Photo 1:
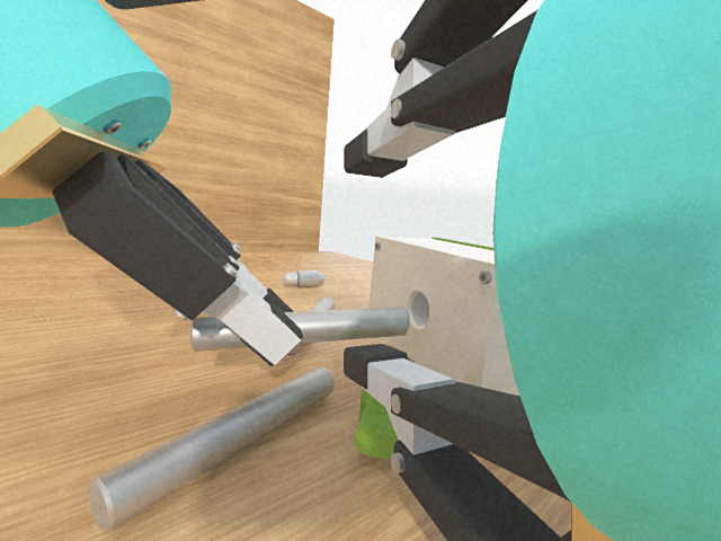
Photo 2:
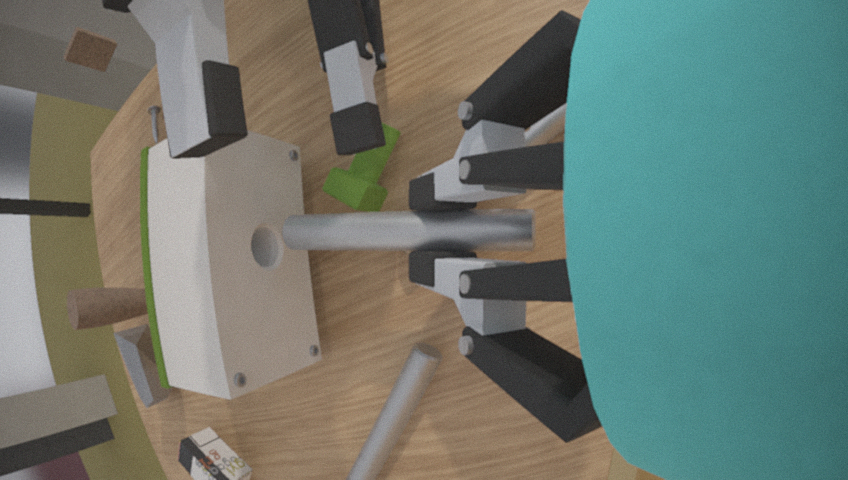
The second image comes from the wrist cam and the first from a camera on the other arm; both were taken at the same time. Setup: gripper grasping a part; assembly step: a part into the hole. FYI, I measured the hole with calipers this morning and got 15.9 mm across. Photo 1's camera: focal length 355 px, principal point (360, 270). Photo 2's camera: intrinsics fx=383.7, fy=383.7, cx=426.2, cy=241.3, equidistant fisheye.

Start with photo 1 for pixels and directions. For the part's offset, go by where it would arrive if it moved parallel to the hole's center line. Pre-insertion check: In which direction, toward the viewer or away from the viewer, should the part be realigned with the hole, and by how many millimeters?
Away from the viewer, 3 mm

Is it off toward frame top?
No

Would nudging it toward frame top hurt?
No

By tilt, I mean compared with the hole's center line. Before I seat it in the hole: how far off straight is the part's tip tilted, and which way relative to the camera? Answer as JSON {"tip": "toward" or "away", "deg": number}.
{"tip": "toward", "deg": 8}

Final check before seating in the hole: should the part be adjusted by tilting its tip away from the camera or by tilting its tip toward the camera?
It should be adjusted by tilting its tip 8° away from the camera.

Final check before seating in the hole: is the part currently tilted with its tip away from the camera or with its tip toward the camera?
It is tilted with its tip 8° toward the camera.
